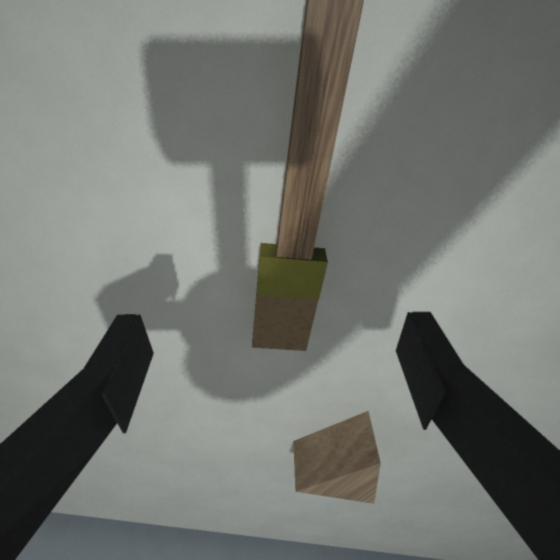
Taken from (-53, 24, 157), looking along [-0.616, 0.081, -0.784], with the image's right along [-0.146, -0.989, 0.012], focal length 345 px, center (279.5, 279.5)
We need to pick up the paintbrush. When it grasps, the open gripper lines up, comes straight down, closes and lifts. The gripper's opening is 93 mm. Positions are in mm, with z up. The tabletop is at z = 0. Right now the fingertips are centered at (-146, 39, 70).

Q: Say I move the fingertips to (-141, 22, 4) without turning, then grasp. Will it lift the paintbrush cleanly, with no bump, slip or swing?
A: Yes

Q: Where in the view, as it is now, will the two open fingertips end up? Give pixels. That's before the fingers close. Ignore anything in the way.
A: (213, 225) and (397, 224)

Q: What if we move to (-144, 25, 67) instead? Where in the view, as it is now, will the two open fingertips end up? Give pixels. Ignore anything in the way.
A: (183, 321) and (437, 318)

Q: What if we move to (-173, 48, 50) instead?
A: (162, 344) and (364, 342)
